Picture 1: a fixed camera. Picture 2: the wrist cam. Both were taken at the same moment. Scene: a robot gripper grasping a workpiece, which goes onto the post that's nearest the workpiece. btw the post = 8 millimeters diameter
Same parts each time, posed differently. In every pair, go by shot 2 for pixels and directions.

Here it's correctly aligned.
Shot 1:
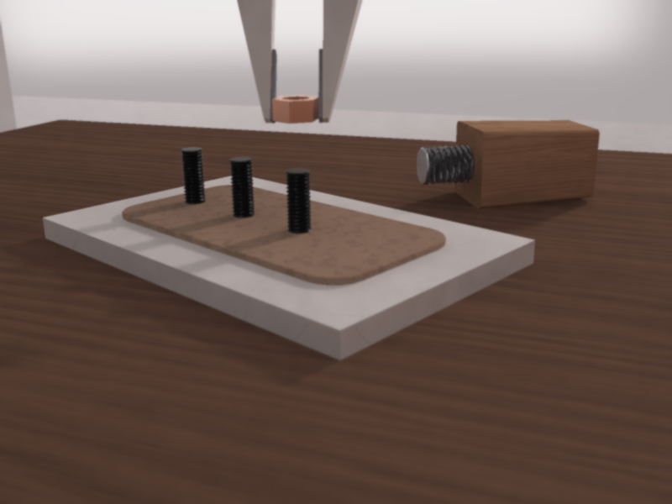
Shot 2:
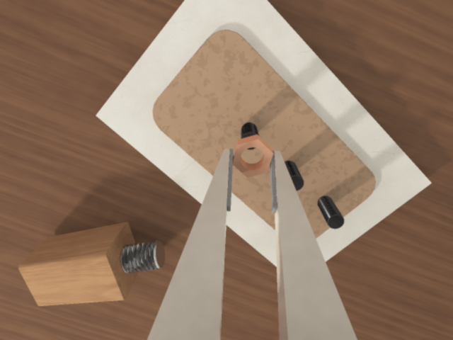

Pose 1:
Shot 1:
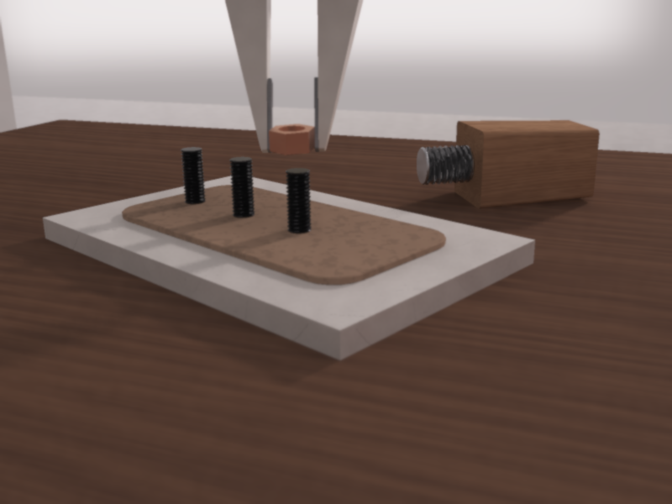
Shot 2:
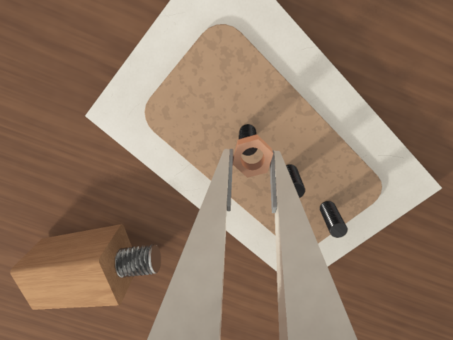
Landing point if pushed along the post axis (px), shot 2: [251, 147]
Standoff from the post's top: 6.6 mm

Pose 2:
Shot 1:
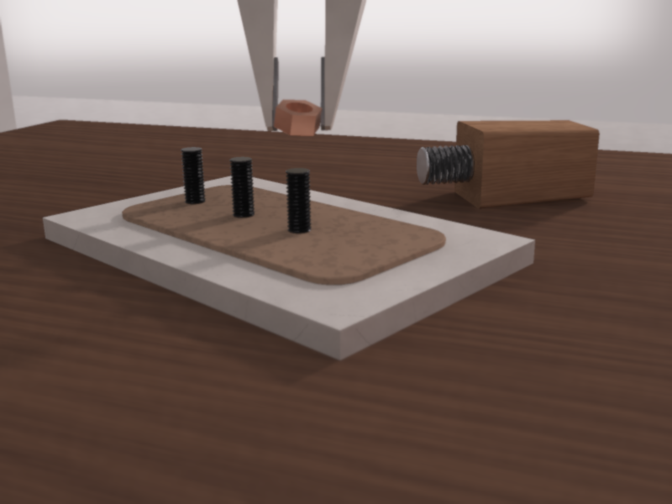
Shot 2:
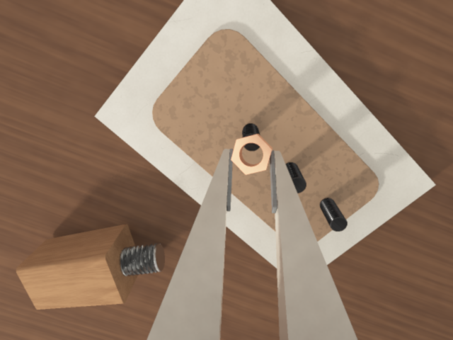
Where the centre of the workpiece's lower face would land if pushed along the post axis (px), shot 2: [251, 142]
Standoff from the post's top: 13.5 mm
